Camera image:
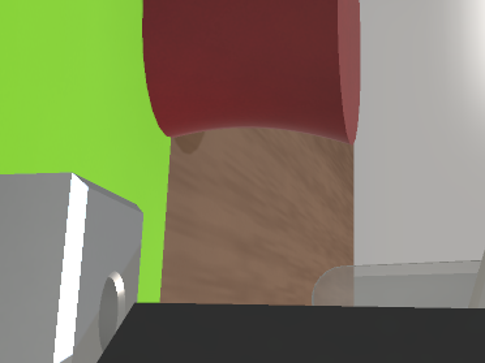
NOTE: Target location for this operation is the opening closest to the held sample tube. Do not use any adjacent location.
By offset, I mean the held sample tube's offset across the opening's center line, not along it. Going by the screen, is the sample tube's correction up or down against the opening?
The correction is down on the screen.
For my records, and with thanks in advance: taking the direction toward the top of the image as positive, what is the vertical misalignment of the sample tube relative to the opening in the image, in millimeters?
+1 mm
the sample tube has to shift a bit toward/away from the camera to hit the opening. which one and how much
away, 3 mm
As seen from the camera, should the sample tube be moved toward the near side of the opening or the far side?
far
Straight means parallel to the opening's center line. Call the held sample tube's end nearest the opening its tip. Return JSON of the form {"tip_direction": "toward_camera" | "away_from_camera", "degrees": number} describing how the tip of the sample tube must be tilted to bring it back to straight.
{"tip_direction": "away_from_camera", "degrees": 2}
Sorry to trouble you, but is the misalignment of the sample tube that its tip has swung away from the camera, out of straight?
No
